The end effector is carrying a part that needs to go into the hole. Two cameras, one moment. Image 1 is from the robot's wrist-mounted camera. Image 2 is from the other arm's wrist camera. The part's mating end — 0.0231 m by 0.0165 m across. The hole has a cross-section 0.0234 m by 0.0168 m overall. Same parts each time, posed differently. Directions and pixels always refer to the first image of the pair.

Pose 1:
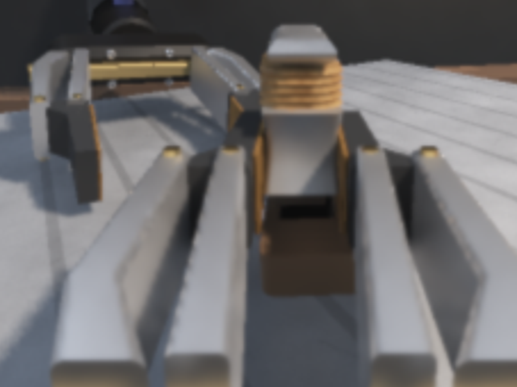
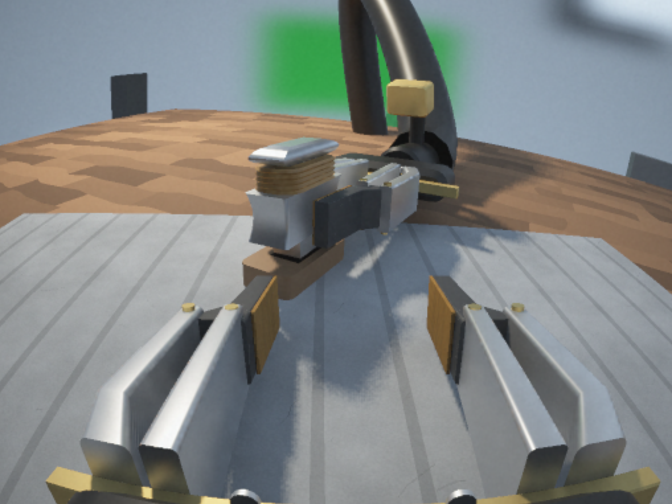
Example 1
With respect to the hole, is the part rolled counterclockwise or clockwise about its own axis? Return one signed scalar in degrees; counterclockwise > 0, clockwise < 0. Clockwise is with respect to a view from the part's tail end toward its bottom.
2

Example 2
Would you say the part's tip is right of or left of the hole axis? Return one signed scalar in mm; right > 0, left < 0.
-2.2

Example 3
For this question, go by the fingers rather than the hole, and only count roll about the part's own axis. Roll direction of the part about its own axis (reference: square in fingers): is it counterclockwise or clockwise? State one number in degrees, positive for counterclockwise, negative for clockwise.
2

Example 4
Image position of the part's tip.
(299, 191)

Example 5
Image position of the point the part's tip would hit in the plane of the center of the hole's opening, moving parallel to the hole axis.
(300, 199)

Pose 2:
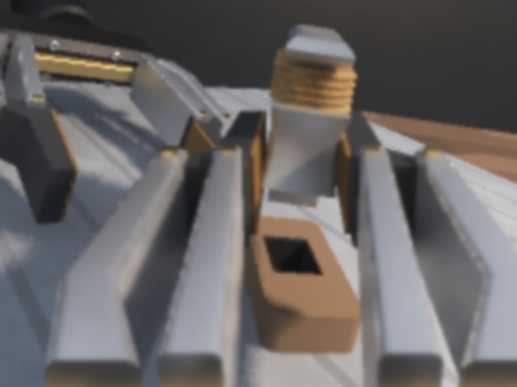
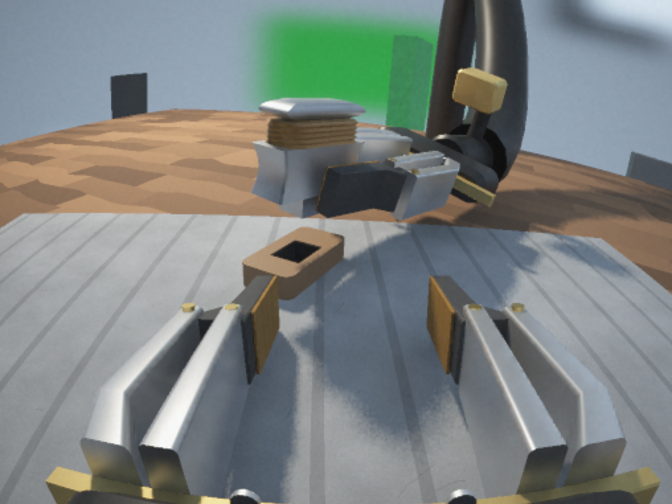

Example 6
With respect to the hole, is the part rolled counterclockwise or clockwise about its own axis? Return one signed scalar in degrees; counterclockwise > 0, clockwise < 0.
-13

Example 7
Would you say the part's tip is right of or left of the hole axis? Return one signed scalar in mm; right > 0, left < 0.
-4.7

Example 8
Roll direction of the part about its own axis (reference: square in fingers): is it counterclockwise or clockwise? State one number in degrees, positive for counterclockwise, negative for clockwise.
0

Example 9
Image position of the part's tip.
(292, 191)

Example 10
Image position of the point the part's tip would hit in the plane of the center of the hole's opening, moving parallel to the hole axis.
(278, 253)
